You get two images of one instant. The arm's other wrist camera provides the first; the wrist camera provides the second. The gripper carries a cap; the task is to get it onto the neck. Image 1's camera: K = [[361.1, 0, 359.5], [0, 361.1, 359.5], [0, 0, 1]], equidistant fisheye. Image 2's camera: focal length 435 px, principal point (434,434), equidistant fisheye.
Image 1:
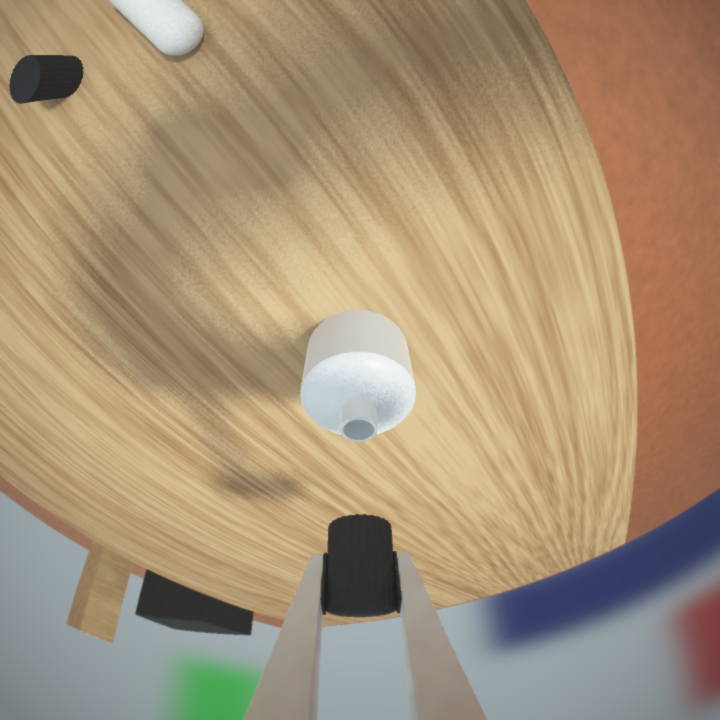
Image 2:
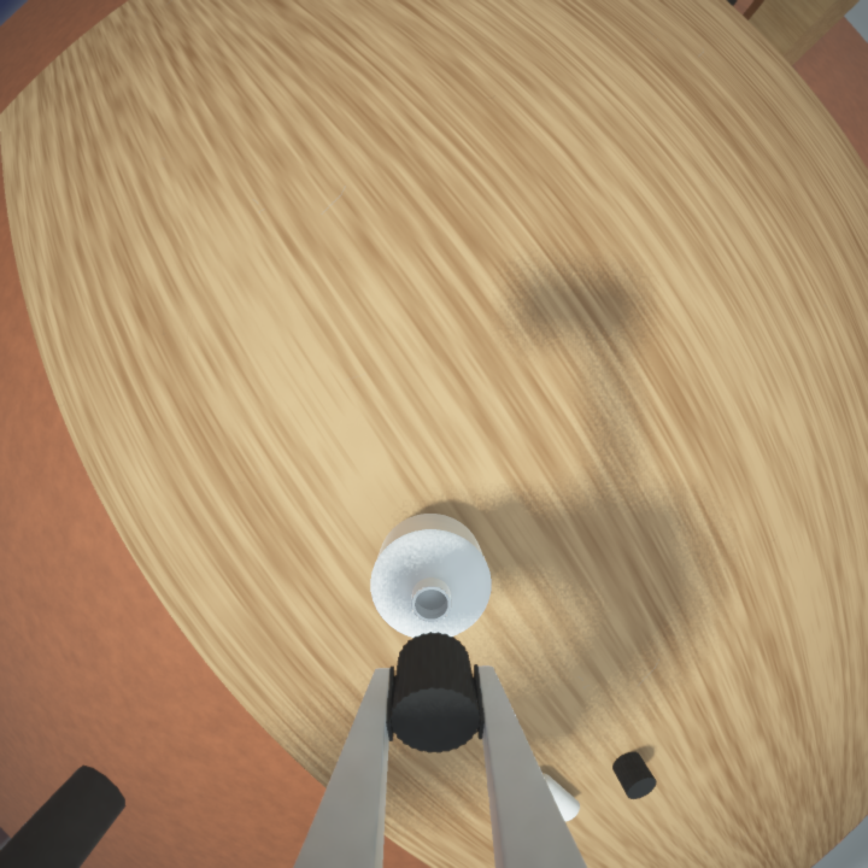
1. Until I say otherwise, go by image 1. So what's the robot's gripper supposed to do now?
It's lined up and straight, so push it straight on.
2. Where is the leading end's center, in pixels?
(359,528)
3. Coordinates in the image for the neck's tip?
(358,430)
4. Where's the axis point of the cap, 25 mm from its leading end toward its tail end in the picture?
(361,598)
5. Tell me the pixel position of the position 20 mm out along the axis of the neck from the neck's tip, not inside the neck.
(359,470)
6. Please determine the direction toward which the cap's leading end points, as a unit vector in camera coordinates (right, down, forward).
[-0.01, -0.62, 0.79]
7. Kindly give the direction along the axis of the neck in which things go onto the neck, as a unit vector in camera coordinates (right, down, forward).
[-0.01, -0.62, 0.79]
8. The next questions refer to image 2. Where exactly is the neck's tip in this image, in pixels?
(431,604)
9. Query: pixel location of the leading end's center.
(433,662)
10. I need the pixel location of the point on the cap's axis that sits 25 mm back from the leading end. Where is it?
(435,712)
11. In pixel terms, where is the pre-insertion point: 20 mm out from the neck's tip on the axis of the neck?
(432,626)
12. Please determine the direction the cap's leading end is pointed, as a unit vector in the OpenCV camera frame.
[-0.02, -0.02, 1.00]
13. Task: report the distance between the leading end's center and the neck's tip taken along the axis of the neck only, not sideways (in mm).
44.4 mm
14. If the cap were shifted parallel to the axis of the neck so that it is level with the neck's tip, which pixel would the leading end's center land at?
(431,604)
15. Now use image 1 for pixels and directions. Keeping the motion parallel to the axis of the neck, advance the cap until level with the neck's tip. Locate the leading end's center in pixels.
(358,430)
